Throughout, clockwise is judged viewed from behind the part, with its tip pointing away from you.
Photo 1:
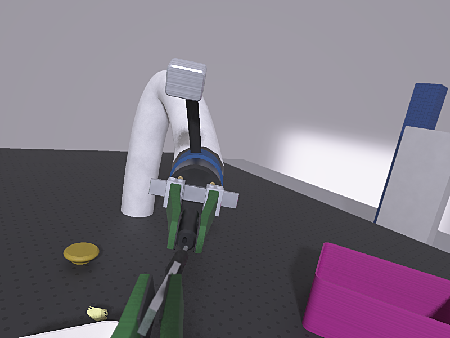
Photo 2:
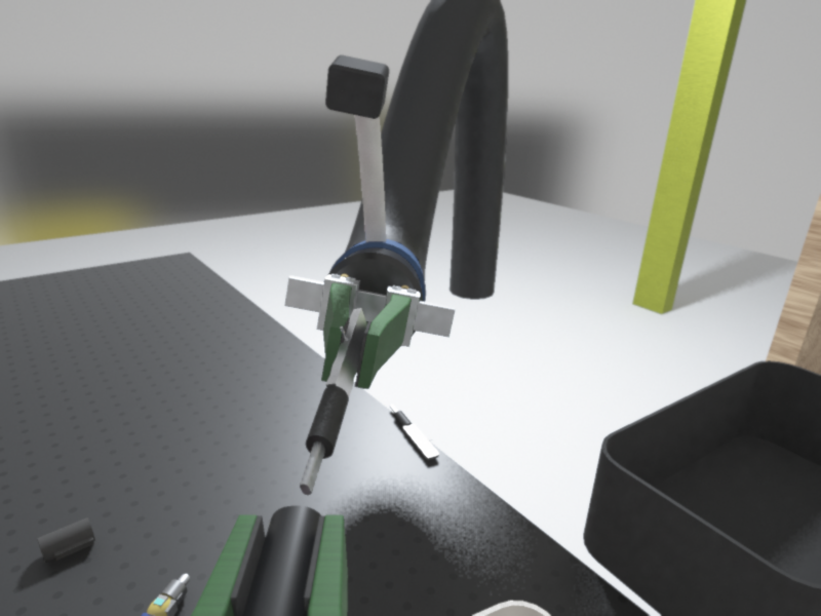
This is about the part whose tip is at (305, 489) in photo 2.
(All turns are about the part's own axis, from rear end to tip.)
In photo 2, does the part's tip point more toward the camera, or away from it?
toward
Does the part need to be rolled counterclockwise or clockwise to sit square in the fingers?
counterclockwise
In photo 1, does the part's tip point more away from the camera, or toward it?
away
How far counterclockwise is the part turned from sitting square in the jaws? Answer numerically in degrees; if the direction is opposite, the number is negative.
-25
